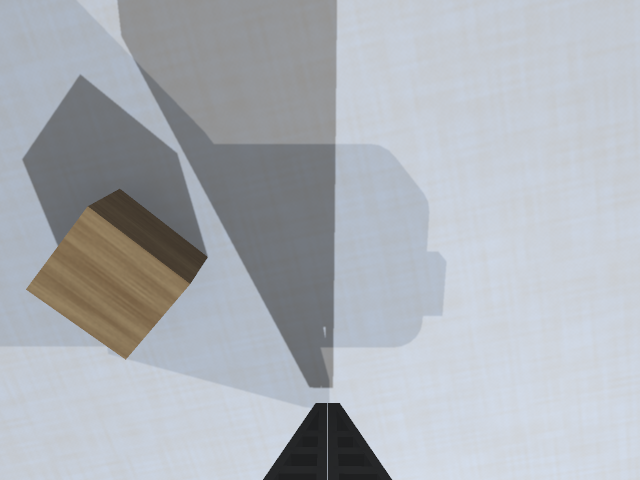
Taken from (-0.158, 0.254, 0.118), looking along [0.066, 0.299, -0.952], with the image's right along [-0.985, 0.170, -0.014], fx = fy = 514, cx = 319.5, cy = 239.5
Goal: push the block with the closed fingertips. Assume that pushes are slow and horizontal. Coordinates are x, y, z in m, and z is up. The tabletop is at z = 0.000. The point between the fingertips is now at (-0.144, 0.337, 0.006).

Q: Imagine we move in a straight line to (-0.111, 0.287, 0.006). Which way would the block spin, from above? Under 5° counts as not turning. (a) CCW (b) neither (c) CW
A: a

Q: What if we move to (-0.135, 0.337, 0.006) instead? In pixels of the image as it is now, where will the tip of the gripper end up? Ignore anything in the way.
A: (294, 422)

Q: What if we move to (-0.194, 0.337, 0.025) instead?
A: (554, 442)

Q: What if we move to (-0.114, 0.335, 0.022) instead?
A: (196, 471)

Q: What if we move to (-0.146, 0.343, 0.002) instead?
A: (338, 424)

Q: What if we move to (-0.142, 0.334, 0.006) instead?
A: (318, 408)
